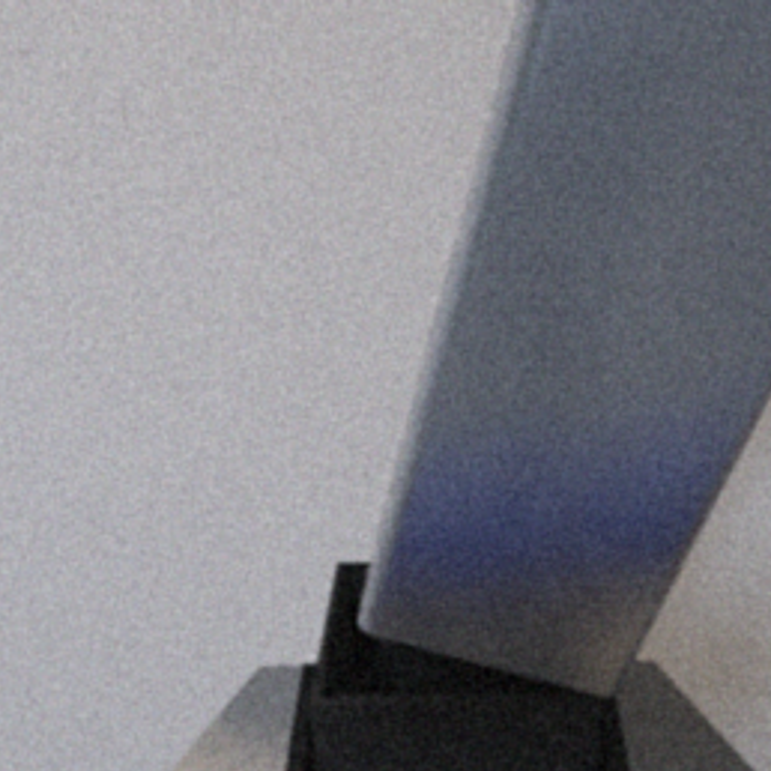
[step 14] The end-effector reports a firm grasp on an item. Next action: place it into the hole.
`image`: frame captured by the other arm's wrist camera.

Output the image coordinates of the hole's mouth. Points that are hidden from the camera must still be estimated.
(453, 621)
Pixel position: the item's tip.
(490, 596)
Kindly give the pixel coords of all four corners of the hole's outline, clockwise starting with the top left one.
(344, 564), (563, 560), (591, 692), (319, 695)
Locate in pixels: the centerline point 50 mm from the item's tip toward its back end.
(668, 118)
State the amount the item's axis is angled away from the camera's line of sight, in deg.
61.8 degrees
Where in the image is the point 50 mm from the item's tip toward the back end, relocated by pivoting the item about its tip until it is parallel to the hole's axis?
(499, 95)
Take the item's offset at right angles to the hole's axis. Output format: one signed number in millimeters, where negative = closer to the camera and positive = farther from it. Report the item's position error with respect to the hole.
-2.0
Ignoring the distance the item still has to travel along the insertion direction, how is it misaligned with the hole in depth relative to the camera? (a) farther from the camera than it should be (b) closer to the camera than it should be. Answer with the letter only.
b
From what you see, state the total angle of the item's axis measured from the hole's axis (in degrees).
17.2 degrees
